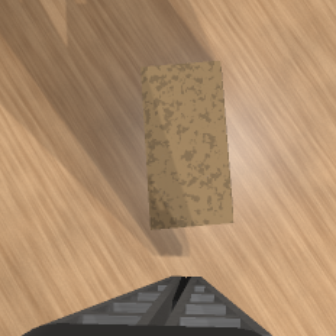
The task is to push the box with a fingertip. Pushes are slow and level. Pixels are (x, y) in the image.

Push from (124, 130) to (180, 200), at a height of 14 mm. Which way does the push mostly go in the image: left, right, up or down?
down

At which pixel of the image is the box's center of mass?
(189, 143)

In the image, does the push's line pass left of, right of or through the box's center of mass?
Left of it

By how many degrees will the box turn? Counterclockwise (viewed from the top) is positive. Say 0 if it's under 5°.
22
